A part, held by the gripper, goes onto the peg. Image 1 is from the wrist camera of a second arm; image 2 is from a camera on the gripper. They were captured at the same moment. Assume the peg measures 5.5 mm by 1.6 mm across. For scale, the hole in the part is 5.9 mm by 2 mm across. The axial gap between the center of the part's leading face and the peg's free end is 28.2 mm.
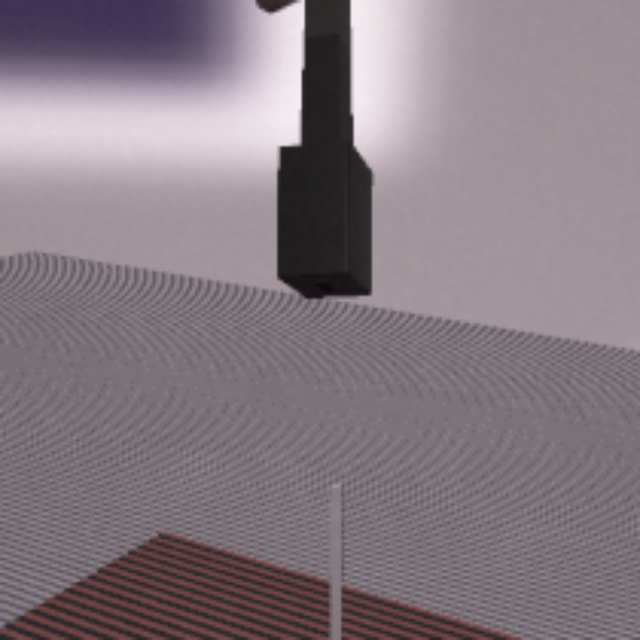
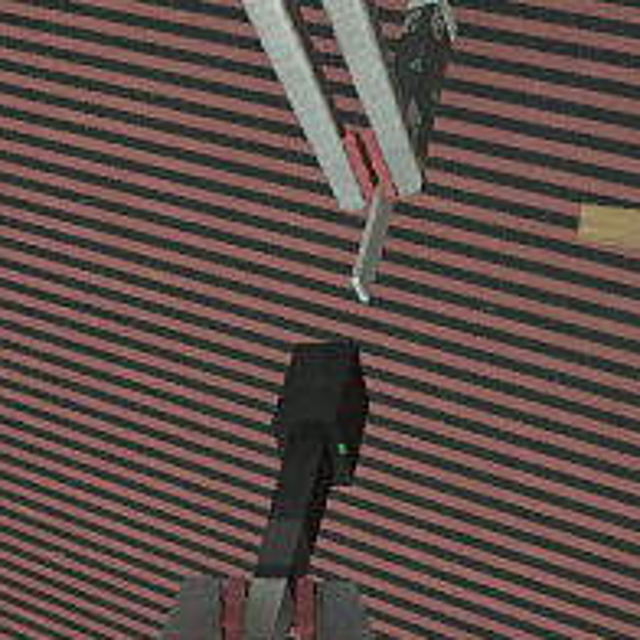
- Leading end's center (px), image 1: [325, 287]
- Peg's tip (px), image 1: [336, 485]
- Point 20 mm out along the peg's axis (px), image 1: [337, 348]
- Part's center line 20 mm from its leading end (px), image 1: [327, 149]
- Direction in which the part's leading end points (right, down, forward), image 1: [-0.01, 1.00, -0.02]
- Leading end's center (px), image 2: [333, 374]
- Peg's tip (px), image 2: [359, 291]
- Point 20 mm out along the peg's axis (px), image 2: [341, 361]
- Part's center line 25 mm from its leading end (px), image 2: [303, 486]
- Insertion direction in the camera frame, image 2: [0.21, -0.63, 0.75]
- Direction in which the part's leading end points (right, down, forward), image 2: [0.21, -0.64, 0.74]
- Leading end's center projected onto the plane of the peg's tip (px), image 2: [360, 274]
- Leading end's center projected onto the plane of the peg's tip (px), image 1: [324, 484]
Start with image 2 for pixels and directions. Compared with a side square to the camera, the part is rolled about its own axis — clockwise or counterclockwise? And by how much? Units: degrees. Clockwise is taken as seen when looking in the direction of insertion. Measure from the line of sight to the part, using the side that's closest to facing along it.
21° counterclockwise
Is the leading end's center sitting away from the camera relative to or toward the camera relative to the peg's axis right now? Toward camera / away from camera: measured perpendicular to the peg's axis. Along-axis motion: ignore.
Toward
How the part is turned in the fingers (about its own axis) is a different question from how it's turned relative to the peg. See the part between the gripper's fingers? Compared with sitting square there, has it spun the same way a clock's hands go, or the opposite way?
It has spun the opposite way to a clock's hands, by 13°.
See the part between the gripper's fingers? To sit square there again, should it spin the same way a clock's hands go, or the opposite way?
It should spin the same way as a clock's hands, by 13°.
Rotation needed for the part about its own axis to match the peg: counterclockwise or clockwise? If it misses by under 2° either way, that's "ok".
Counterclockwise
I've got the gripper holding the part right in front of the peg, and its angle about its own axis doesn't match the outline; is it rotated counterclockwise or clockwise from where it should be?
It's rotated 13° clockwise from where it should be.
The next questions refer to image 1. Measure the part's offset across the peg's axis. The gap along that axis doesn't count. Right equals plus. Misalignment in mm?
-1.8 mm
